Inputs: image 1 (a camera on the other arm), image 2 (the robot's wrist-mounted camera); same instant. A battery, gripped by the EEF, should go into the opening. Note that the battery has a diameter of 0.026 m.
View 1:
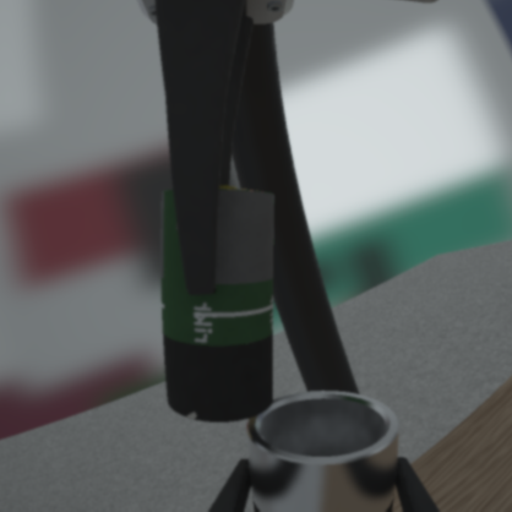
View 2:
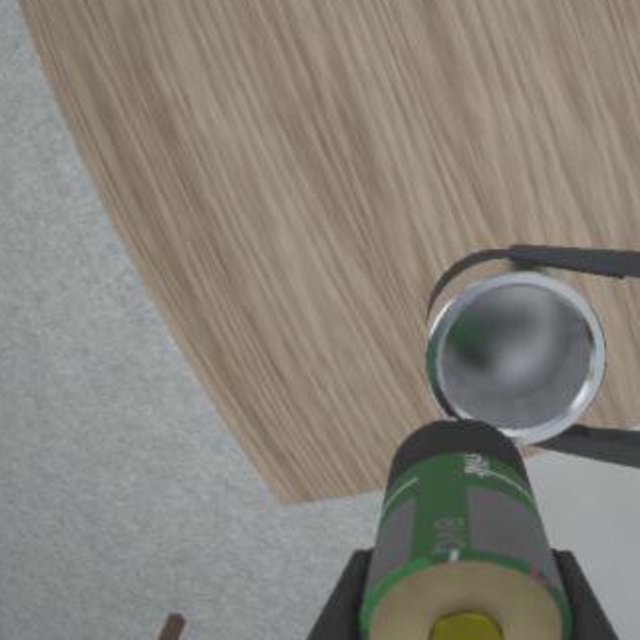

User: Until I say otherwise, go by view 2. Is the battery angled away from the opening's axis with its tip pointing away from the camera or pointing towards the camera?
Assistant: Away
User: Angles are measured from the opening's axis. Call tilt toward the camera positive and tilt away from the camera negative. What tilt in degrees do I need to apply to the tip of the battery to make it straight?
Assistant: +2.1°
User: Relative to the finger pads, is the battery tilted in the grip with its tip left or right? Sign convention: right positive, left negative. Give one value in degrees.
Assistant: -1.7
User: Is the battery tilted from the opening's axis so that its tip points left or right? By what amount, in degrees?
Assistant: 0.7 degrees right
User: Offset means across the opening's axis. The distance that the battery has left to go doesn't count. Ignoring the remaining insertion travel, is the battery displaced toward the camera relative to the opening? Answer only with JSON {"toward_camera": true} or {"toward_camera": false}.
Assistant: {"toward_camera": false}
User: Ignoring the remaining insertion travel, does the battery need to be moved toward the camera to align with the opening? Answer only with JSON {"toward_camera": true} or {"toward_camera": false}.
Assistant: {"toward_camera": true}
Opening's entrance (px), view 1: (322, 420)
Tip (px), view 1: (220, 399)
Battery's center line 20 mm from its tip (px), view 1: (217, 321)
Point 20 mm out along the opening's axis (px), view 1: (322, 338)
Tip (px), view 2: (457, 479)
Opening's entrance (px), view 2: (517, 362)
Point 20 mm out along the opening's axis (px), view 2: (533, 396)
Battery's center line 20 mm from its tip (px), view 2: (460, 527)
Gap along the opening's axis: 1.4 mm
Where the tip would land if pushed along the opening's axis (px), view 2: (457, 476)
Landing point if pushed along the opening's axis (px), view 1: (220, 404)
